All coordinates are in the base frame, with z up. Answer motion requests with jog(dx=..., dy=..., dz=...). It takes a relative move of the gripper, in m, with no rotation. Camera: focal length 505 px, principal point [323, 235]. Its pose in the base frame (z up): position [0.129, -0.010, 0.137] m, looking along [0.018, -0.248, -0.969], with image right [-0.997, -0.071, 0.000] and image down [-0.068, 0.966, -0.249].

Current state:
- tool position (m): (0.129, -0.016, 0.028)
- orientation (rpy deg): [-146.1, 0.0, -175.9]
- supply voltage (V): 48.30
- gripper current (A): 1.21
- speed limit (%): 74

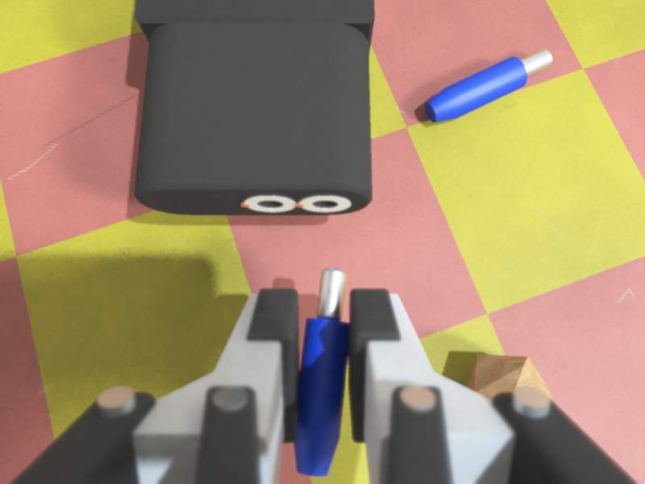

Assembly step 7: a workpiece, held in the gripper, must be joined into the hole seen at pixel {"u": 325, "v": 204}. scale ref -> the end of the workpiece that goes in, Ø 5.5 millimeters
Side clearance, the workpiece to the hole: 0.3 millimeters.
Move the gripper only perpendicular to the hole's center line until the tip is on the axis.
jog(dx=0.002, dy=0.000, dz=-0.005)
